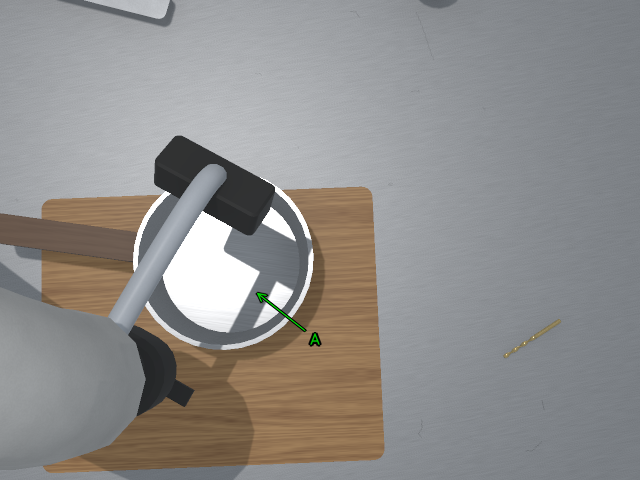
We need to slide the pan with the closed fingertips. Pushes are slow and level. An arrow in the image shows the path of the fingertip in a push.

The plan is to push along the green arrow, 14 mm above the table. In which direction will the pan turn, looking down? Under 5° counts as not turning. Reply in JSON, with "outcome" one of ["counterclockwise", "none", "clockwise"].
{"outcome": "none"}
